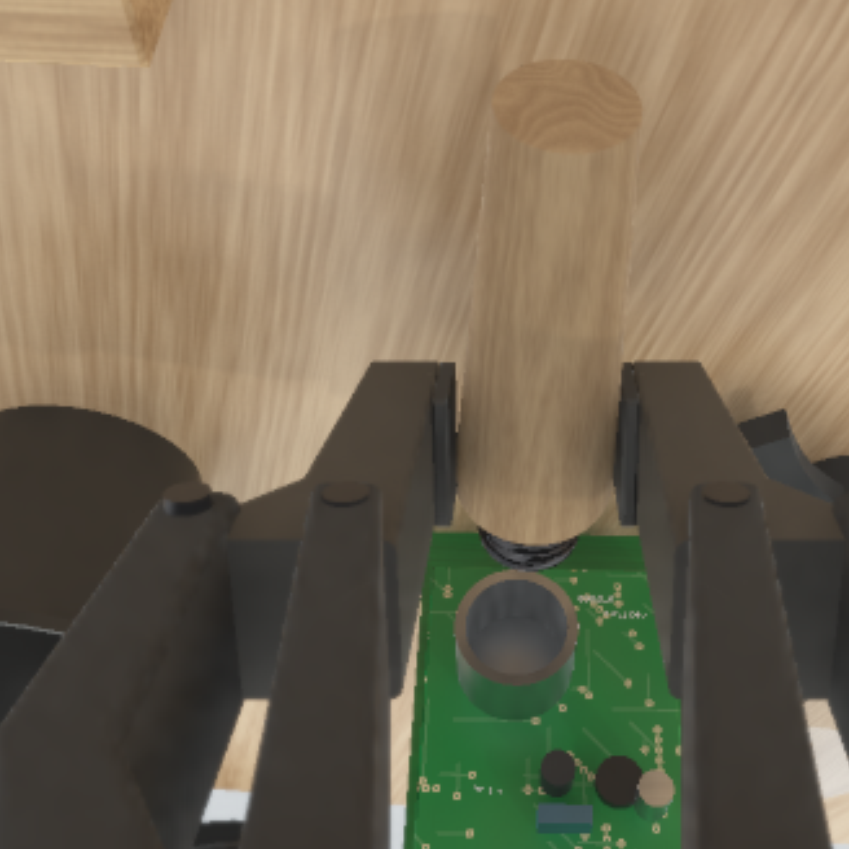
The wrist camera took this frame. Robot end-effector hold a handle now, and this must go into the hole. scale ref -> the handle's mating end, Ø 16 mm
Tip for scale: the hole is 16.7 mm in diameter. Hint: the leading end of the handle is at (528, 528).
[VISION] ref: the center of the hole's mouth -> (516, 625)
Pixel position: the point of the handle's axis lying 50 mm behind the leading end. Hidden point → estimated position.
(548, 308)
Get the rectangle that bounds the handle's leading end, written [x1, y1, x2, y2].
[481, 488, 575, 570]
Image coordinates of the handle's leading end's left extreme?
(481, 525)
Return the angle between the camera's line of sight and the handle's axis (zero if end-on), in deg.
31.0 degrees
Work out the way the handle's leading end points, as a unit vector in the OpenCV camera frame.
[-0.05, 0.63, 0.78]
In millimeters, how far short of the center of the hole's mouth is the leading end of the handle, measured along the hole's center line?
20 mm
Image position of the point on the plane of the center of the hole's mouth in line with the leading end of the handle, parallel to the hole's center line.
(525, 586)
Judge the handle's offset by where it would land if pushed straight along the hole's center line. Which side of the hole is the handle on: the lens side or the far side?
the far side
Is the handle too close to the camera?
No.
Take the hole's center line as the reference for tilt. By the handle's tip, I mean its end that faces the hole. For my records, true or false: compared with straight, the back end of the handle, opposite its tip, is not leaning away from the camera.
False
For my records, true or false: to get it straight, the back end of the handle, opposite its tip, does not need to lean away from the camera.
True
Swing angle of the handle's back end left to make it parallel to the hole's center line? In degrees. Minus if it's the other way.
1.0
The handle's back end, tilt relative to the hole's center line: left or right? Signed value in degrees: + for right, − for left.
1.0
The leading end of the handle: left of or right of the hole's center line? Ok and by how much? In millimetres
right, 1 mm
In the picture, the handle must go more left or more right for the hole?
More left
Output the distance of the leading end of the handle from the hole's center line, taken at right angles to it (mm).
7 mm
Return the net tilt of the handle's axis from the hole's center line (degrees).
2.0 degrees
